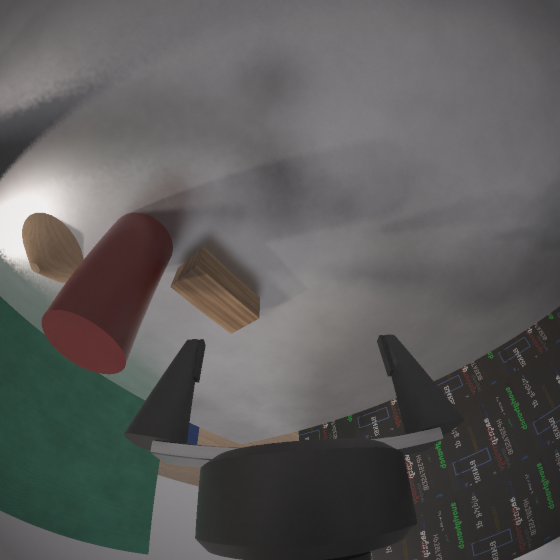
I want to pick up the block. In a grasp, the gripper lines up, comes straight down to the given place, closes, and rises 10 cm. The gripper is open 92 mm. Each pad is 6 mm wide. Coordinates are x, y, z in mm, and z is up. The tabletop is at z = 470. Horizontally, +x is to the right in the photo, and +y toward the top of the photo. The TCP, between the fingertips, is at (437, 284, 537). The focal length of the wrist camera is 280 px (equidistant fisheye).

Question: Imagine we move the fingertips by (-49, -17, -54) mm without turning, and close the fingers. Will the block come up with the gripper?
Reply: Yes

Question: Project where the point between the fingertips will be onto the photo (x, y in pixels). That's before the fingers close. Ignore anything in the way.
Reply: (217, 296)

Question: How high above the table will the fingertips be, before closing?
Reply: 13 mm
